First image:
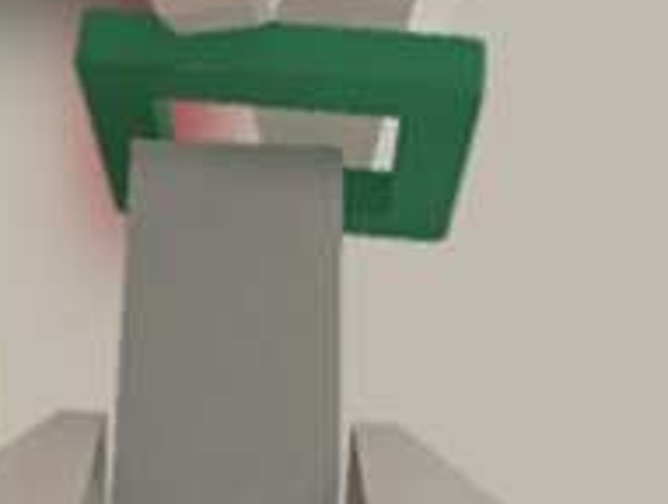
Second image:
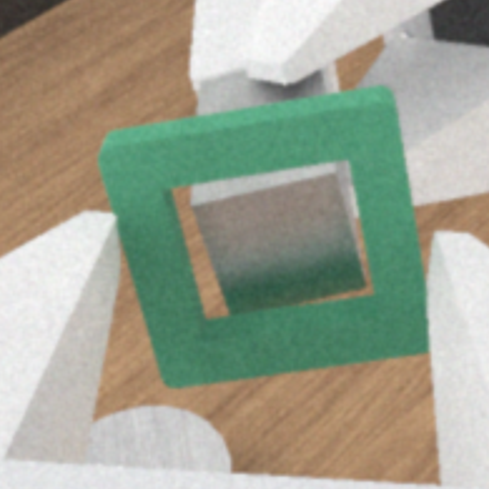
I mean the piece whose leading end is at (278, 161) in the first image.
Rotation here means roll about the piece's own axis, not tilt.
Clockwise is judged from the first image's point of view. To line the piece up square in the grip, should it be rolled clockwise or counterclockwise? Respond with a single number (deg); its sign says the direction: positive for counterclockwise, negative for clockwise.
+14
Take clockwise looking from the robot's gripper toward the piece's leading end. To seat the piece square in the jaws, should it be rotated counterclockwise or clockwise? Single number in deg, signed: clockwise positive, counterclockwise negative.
+14
